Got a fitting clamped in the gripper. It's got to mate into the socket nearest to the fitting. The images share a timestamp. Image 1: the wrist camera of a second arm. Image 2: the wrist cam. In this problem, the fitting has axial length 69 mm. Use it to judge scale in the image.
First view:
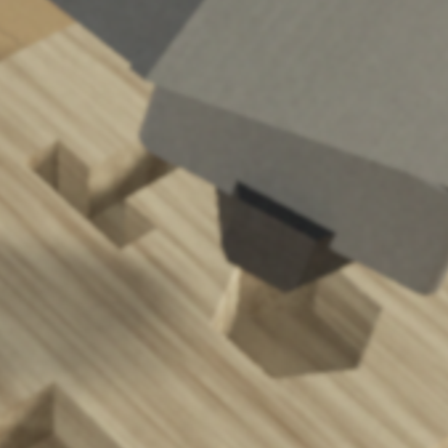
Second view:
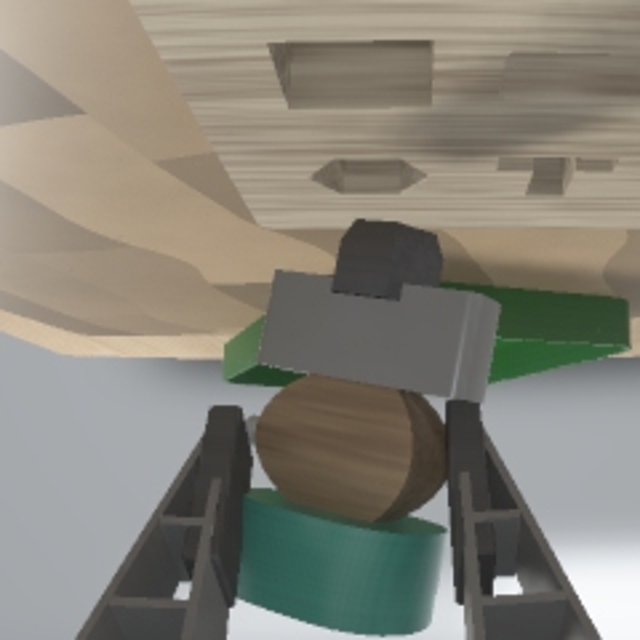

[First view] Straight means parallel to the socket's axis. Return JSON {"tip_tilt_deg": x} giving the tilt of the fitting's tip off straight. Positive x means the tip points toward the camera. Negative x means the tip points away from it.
{"tip_tilt_deg": -3}

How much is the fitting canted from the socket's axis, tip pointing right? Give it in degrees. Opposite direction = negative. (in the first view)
-11

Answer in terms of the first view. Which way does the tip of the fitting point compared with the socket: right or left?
Left

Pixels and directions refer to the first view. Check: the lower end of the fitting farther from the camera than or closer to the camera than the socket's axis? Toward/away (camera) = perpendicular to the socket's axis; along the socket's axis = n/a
Farther

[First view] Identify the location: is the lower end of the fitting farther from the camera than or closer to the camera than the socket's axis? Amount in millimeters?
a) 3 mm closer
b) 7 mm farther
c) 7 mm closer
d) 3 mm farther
d

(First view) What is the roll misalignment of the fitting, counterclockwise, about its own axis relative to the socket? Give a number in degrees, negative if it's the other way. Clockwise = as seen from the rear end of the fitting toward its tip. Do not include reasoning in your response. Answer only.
24

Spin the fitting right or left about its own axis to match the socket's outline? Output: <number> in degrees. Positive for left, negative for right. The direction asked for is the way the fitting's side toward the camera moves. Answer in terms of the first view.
24
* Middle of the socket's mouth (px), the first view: [297, 315]
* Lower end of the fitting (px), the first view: [278, 240]
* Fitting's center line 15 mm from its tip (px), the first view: [310, 166]
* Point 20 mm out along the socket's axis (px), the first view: [311, 208]
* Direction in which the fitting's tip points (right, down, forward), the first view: [-0.22, 0.62, 0.75]
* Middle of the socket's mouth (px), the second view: [369, 177]
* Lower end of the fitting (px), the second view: [394, 230]
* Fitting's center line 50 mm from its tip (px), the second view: [344, 501]
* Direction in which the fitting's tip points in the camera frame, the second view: [0.18, -0.97, 0.18]
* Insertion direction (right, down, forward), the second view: [0.01, -0.96, 0.27]
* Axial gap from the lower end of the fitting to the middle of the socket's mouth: 10 mm
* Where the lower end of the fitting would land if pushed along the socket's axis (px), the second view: [395, 177]
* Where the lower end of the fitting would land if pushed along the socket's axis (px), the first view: [271, 295]

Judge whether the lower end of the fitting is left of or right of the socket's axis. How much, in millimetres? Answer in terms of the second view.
Right, 5 mm
